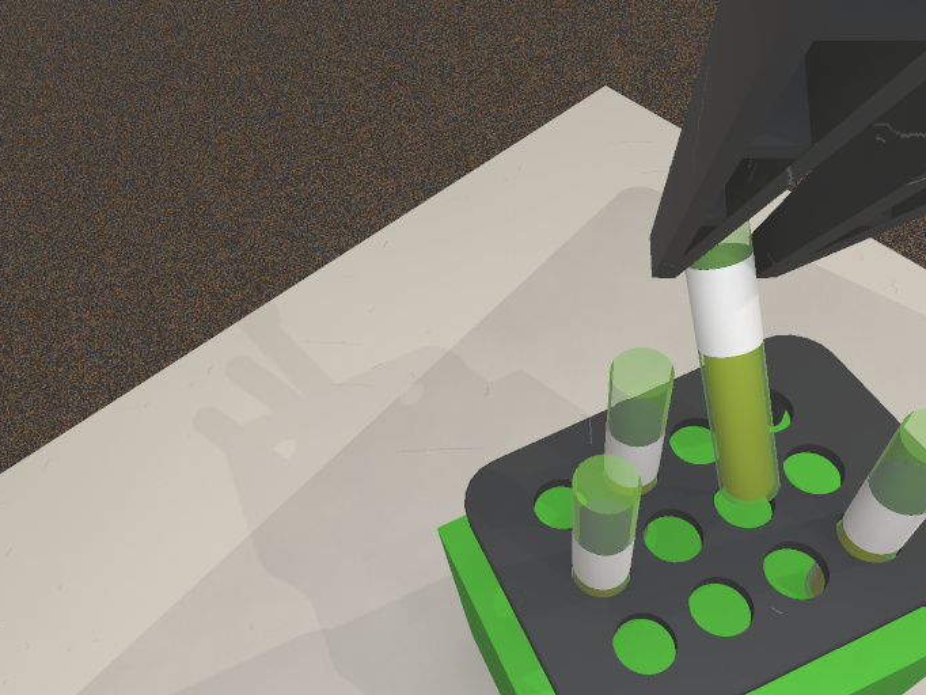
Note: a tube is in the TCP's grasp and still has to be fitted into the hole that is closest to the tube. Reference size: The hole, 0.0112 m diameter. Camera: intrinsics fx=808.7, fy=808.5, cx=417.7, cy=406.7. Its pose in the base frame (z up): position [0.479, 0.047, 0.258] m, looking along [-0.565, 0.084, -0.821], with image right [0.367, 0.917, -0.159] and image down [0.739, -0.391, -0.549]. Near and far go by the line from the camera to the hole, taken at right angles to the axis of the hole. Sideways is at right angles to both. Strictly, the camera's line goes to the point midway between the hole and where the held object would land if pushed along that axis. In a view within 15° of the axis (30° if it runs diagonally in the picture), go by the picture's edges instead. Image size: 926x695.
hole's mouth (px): (744, 501)
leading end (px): (749, 490)
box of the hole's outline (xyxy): [714, 476, 775, 527]
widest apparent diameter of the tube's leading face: 54 px
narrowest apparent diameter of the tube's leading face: 31 px
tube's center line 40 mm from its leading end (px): (723, 297)
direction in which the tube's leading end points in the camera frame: [0.29, 0.85, 0.45]
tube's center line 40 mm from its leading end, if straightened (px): (798, 364)
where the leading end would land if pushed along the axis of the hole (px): (744, 505)
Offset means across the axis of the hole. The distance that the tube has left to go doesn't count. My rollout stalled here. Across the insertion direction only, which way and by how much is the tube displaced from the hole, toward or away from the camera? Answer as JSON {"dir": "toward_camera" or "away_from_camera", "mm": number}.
{"dir": "toward_camera", "mm": 1}
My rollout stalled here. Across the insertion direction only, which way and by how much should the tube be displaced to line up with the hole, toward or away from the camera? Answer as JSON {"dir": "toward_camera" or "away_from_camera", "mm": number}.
{"dir": "away_from_camera", "mm": 1}
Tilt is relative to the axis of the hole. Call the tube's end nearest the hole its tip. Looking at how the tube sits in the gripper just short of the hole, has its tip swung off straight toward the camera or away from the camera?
Its tip has swung 20° toward the camera.
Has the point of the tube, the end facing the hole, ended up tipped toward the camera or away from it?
Toward the camera
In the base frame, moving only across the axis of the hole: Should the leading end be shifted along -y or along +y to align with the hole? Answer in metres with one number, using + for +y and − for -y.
0.001
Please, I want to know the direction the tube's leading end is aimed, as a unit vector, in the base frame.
[0.48, -0.03, -0.88]
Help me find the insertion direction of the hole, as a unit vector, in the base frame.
[0.00, 0.00, -1.00]
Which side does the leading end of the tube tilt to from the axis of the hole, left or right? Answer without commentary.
right
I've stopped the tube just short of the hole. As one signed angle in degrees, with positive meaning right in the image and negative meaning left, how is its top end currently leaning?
-21°
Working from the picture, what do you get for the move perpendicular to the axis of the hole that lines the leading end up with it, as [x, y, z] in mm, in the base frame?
[-0.7, 0.6, 0.0]
